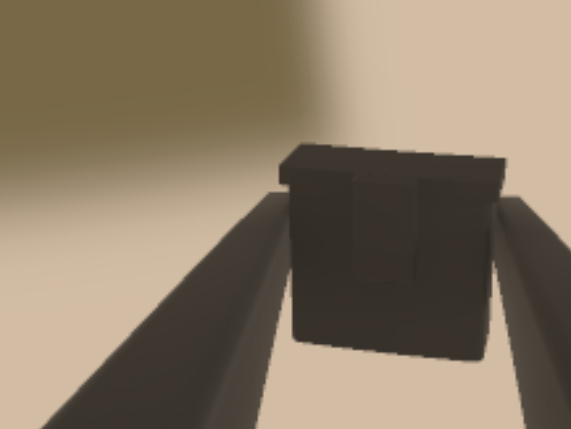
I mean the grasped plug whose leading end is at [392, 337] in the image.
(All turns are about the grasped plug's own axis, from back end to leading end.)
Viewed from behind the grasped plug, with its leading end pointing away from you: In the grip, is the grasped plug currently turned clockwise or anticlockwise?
Clockwise
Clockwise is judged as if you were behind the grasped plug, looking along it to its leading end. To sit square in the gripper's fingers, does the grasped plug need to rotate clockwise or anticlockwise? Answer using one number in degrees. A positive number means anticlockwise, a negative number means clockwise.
+11
